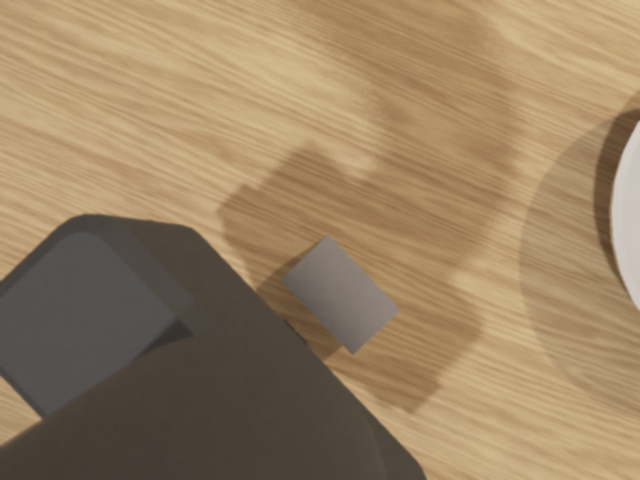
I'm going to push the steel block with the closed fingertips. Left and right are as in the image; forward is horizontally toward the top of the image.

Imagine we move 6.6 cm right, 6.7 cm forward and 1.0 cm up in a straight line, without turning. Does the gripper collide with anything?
Yes.
